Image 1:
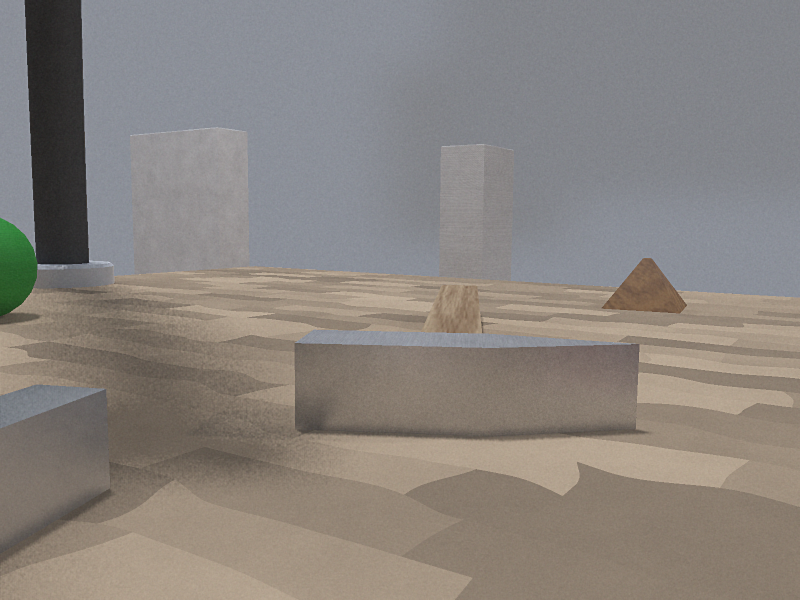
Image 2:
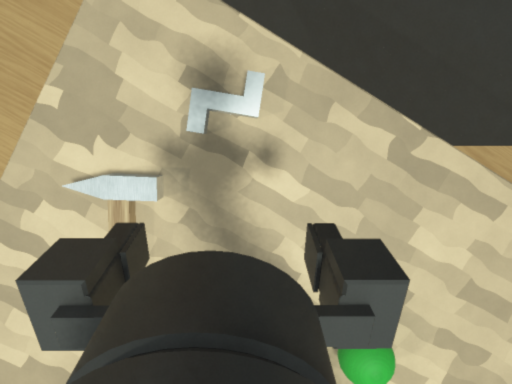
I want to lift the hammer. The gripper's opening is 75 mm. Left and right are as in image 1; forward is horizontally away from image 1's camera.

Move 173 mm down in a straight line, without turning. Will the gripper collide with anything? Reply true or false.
false
